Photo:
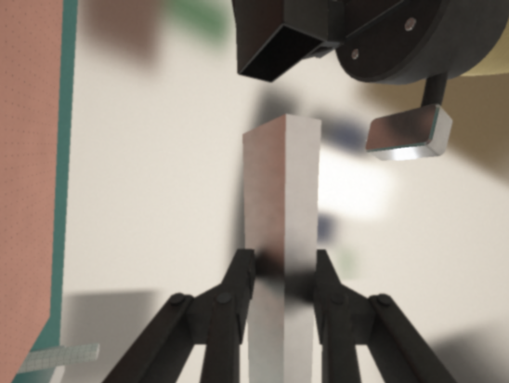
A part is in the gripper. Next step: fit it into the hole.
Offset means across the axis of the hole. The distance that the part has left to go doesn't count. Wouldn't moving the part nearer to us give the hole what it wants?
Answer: No
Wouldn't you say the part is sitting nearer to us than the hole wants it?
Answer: Yes
